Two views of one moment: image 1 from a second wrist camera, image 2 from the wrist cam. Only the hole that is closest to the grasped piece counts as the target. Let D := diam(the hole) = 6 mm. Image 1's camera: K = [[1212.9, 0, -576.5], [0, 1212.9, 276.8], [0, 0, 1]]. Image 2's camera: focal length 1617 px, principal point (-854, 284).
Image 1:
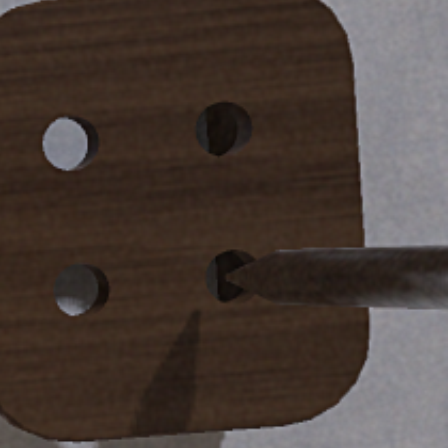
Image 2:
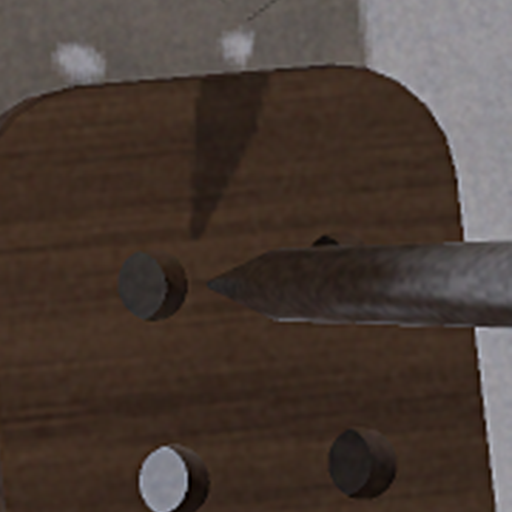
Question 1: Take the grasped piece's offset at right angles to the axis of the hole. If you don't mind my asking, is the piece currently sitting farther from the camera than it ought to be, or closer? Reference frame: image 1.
closer

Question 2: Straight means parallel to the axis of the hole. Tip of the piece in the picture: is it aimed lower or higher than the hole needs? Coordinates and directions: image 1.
lower

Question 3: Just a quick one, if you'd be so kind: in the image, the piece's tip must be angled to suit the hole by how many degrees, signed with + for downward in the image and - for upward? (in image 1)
-2°

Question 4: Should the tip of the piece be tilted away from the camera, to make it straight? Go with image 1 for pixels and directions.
Yes
